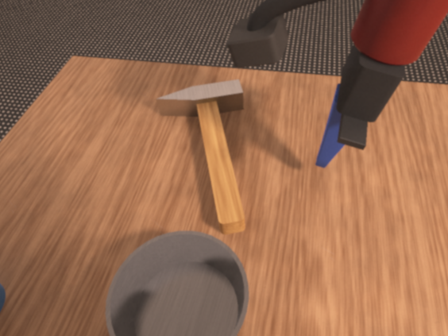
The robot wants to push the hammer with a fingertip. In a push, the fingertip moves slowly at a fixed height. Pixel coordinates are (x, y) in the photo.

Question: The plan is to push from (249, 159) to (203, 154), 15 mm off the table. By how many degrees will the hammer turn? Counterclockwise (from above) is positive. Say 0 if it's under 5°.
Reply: -19
